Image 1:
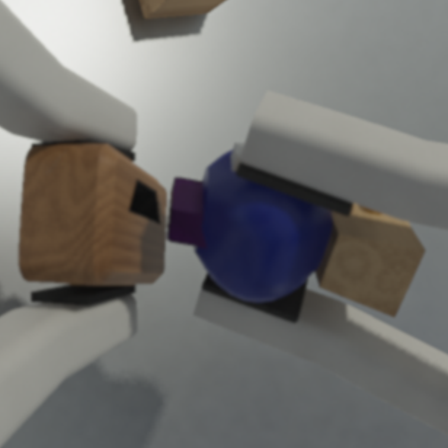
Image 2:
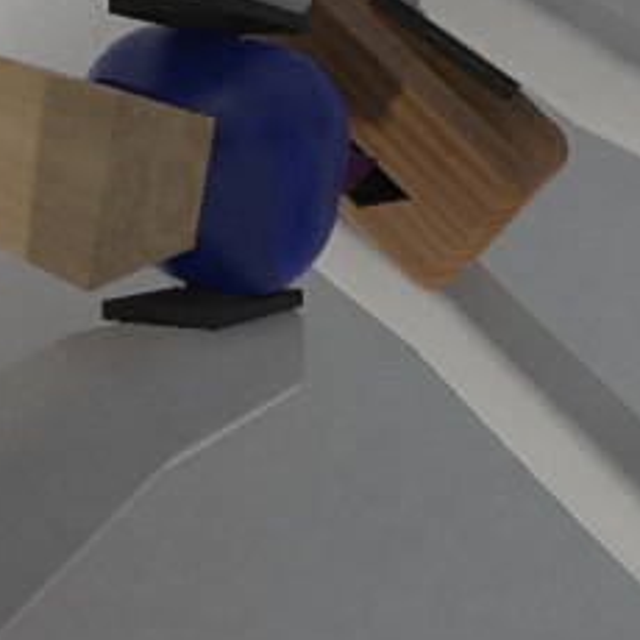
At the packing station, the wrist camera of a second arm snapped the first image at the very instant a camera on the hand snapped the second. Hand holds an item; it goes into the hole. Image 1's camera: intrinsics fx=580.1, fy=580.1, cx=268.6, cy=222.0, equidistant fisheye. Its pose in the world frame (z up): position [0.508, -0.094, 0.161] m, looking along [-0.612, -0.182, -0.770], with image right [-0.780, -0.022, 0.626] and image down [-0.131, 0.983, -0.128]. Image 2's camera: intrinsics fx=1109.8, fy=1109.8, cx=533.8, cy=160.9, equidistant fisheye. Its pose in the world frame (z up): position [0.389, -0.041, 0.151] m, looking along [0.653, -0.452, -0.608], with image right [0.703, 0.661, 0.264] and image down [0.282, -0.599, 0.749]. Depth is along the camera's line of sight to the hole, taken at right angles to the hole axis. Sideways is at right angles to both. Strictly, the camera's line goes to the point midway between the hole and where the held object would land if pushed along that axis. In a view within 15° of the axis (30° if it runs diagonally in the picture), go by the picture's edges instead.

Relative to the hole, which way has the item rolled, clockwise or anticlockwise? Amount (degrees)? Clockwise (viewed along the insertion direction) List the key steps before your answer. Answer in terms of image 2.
Across its tip, its midline runs from (305, 178) to (312, 139)
Matched to the hole, that would run from (297, 172) to (320, 145)
So it's rolled about 34° anticlockwise
=> Anticlockwise, 34°
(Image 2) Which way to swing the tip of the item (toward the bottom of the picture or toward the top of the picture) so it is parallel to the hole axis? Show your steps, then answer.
Tip at (309, 159)
30 mm back along its center line: (121, 154)
If it were straight, that would be at (152, 247)
The difference has a component of 96.2 px toward the top of the picture
At about 10.15 px/mm, that's 96.2 / 10.15 = 9.5 mm
Its back end leans asin(9.5 / 30) = 18° that way, so its tip points toward the bottom of the picture
=> Up
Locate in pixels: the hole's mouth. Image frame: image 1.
(146, 202)
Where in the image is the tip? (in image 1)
(170, 202)
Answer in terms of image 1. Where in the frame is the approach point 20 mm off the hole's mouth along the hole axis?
(248, 202)
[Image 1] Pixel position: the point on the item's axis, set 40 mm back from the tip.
(361, 237)
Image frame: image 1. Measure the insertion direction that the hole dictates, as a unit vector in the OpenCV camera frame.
[-1.00, -0.01, 0.06]
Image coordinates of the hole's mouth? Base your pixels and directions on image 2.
(328, 147)
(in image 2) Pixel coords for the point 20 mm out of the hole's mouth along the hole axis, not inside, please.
(236, 199)
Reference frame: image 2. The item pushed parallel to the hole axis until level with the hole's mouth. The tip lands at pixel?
(329, 147)
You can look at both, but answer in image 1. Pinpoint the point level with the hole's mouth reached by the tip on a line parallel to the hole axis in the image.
(146, 202)
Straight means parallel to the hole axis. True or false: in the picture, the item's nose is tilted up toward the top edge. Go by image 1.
True
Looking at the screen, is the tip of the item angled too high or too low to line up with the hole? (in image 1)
Too high
